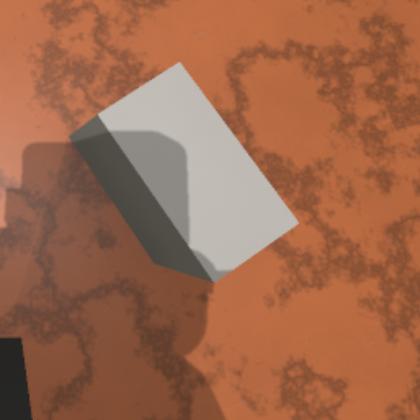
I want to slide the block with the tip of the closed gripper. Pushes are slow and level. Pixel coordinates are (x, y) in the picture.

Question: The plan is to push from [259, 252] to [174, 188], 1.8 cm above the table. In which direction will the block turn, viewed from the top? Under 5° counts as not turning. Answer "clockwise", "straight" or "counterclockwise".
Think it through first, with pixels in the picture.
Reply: In the picture, it goes mostly left.
The center of mass is at [165, 173]. Projected to the push's height, it's at [156, 174].
The push's line passes through the center of mass.
Pushing left, through the center of mass, slides it with almost no turn.
Answer: straight
